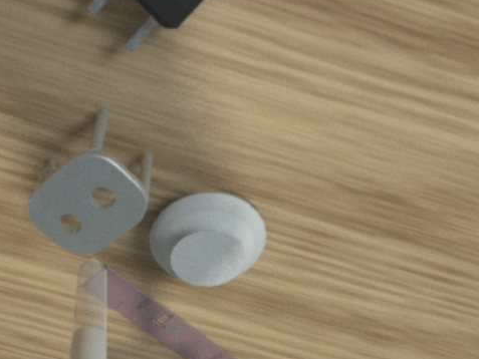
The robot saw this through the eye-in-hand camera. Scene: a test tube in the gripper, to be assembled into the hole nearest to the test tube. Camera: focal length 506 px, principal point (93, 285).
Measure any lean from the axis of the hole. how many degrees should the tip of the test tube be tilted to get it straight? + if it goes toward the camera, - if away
+12°
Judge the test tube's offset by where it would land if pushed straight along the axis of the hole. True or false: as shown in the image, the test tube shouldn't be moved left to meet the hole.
False
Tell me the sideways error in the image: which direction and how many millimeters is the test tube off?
Right, 1 mm
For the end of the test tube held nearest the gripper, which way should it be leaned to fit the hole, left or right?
left
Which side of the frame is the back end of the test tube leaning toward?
Right
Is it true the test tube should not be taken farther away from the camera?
Yes
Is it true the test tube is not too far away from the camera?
No
